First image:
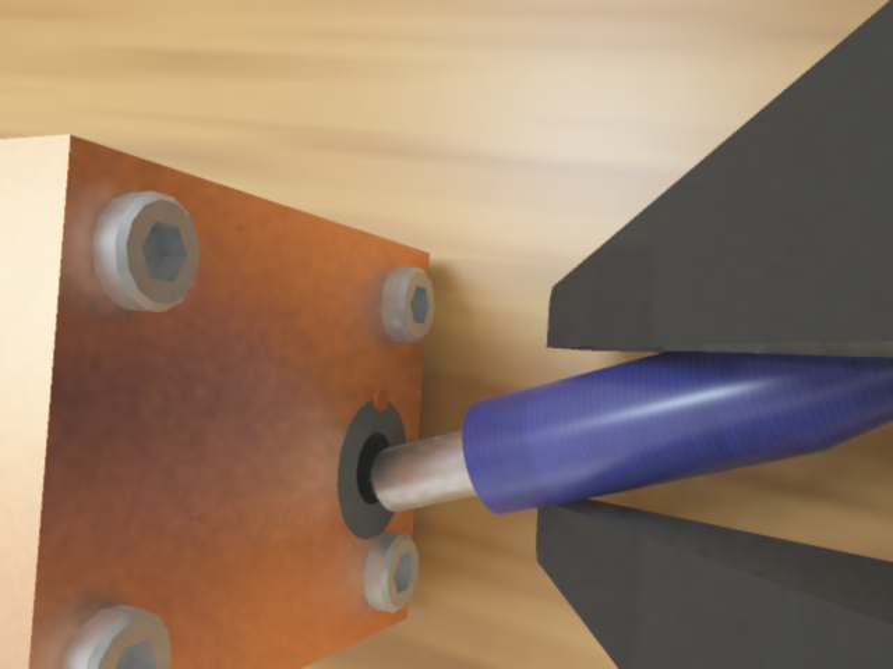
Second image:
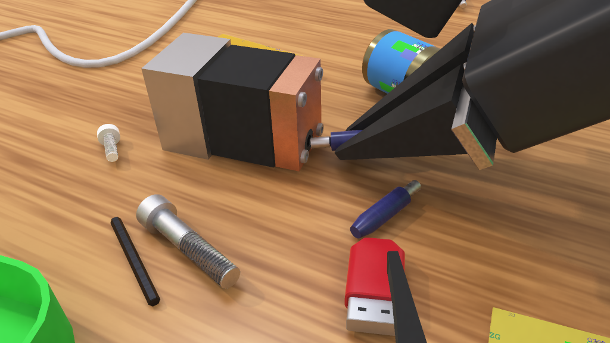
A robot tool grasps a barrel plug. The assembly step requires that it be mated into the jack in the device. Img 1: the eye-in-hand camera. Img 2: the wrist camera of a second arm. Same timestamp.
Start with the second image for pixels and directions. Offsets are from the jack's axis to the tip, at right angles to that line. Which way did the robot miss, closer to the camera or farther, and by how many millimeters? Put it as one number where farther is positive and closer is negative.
-1 mm
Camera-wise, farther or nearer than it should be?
Nearer
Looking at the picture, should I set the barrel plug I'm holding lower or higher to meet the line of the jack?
higher
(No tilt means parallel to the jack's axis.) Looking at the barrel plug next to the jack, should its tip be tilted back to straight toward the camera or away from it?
Its tip should be tilted back away from the camera.
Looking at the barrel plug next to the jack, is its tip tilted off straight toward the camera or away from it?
Its tip is tilted off toward the camera.
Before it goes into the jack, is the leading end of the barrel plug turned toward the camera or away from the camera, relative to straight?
toward
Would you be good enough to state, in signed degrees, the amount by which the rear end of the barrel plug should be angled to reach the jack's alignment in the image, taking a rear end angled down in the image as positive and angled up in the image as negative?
+15°
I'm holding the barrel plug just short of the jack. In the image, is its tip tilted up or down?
Down
